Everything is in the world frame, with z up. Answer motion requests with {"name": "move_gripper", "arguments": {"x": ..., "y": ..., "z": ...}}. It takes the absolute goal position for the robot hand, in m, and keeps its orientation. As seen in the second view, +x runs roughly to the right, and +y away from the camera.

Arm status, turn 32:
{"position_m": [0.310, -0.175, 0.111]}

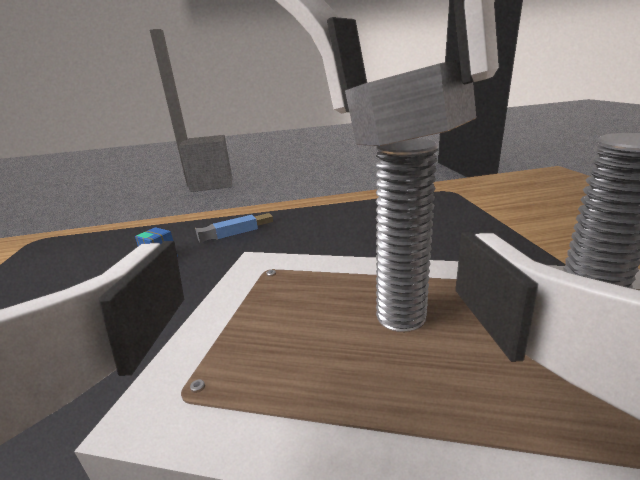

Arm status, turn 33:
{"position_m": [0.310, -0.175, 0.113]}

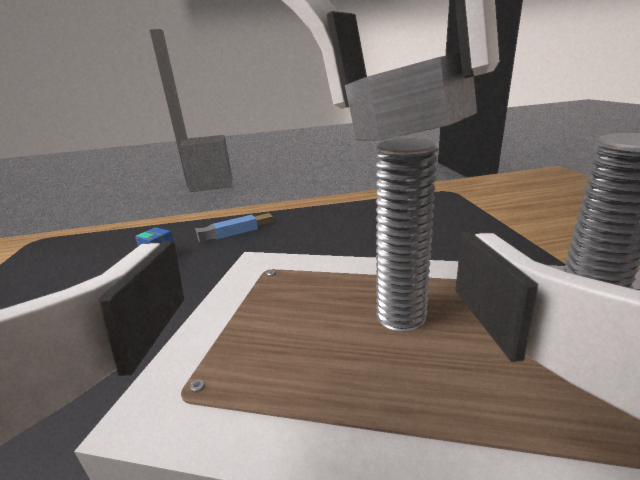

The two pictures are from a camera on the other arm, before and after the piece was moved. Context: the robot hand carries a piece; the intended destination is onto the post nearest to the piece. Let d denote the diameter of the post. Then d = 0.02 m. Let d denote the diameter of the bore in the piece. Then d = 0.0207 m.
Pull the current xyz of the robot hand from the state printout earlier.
[0.310, -0.175, 0.113]
